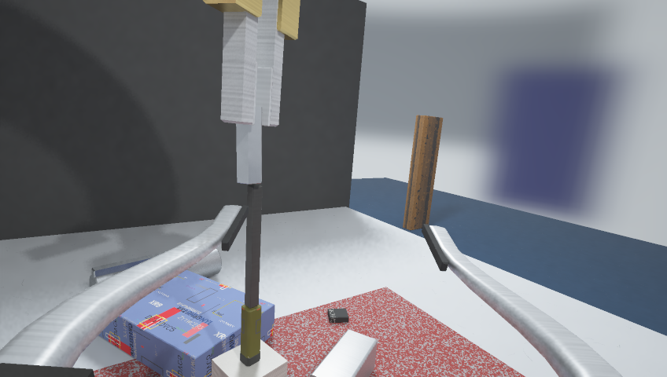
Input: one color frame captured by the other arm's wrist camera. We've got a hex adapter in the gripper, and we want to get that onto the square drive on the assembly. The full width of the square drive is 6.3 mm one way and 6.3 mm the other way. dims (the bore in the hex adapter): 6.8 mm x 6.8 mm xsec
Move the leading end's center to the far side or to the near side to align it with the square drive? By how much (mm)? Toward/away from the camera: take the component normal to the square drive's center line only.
Can't tell exactly from this view: somewhere between 1 mm to the near side and 12 mm to the far side. A closer look or another angle would help.

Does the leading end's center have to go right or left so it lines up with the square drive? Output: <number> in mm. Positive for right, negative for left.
3

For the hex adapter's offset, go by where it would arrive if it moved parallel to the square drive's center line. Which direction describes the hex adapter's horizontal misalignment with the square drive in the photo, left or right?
Left

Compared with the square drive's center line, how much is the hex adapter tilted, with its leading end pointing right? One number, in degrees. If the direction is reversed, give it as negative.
2

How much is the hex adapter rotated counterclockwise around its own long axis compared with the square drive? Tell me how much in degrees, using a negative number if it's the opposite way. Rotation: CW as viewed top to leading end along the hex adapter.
-9

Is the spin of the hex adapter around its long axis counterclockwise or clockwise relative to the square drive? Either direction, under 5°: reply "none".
clockwise
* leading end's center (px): [249, 181]
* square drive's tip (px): [254, 184]
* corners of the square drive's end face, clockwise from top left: [248, 184], [256, 183], [261, 185], [253, 185]
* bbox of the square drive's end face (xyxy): [248, 183, 261, 185]
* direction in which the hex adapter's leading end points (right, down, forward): [-0.05, 0.98, 0.20]
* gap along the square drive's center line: 2 mm
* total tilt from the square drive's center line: 2°
